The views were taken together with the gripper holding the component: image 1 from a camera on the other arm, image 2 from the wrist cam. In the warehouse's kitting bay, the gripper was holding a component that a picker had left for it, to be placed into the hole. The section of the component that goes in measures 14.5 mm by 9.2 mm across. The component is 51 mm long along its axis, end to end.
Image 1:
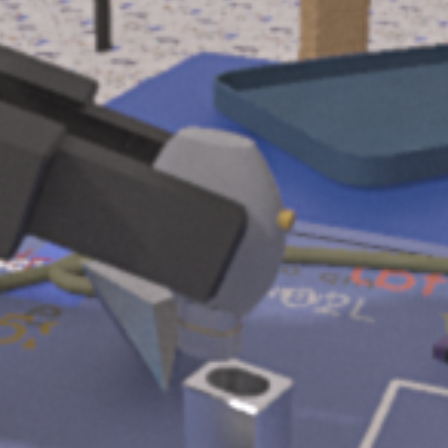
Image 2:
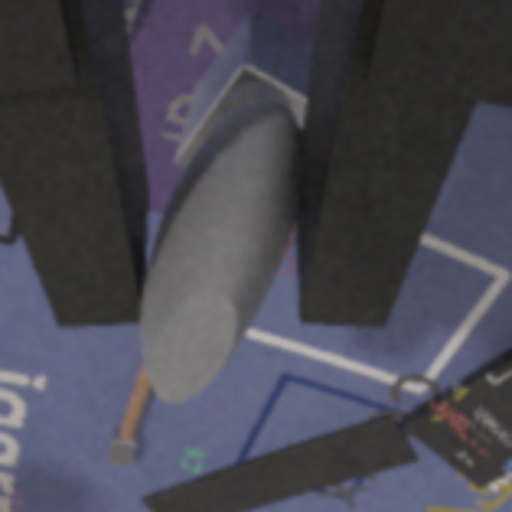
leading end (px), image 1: [209, 347]
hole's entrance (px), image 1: [237, 381]
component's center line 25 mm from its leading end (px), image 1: [212, 250]
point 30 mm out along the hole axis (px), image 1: [237, 262]
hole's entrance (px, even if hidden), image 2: [250, 138]
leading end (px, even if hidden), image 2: [251, 122]
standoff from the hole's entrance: 8.5 mm
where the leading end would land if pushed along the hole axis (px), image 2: [253, 102]
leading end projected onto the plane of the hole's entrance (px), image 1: [209, 380]
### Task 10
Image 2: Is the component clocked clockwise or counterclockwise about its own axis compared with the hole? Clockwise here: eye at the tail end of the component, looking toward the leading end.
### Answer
counterclockwise
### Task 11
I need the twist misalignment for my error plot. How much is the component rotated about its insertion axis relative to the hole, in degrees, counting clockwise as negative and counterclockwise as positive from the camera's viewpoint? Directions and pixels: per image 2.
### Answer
11°
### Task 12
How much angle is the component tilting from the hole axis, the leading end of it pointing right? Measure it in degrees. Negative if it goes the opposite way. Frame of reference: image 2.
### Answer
4
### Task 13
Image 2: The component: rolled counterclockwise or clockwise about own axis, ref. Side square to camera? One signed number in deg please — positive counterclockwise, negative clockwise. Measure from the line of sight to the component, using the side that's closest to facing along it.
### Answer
-9
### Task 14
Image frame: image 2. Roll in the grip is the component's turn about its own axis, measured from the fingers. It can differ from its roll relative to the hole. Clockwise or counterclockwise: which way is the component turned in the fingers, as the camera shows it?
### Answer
clockwise
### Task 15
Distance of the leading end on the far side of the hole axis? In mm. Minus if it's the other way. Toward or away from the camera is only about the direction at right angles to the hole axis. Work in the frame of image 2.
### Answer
-6.4
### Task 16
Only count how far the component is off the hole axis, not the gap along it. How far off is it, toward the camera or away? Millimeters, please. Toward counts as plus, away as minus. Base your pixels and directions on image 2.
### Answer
+6.4 mm
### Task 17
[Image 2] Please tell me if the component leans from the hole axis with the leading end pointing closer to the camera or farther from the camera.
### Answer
closer
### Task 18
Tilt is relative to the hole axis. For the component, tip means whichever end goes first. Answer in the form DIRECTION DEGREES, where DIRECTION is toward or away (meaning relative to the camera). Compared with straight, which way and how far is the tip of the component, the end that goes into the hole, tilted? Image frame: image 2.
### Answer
toward 3
